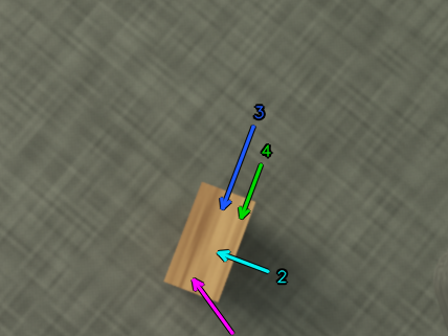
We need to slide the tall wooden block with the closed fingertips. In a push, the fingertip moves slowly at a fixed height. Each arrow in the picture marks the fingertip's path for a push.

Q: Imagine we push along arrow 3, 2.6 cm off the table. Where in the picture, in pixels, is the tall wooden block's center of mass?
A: [208, 245]

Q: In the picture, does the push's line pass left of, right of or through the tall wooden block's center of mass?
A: Through it

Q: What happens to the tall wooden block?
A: It slides along with almost no turn.
